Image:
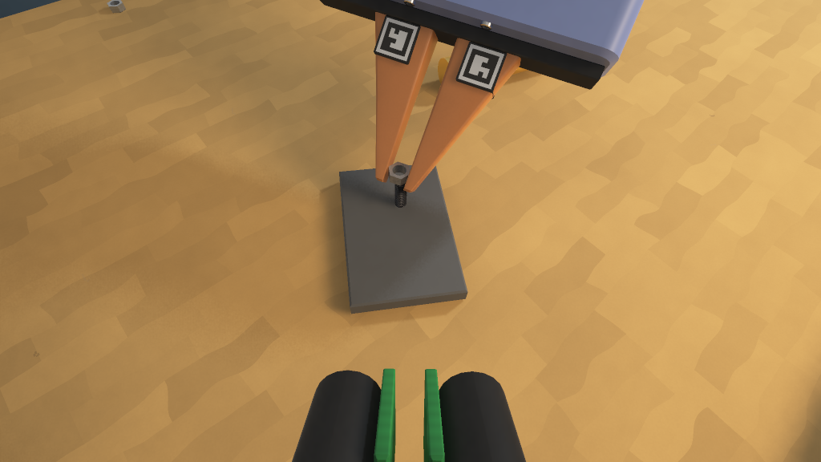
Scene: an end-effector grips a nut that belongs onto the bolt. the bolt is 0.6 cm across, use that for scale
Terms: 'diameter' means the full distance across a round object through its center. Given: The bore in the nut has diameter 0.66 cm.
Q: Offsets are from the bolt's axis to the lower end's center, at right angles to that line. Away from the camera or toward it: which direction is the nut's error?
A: Away from the camera.
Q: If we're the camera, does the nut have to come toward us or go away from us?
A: toward us
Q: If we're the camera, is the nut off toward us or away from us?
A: away from us
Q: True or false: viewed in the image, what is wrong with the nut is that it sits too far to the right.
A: False
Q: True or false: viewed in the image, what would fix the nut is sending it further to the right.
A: True
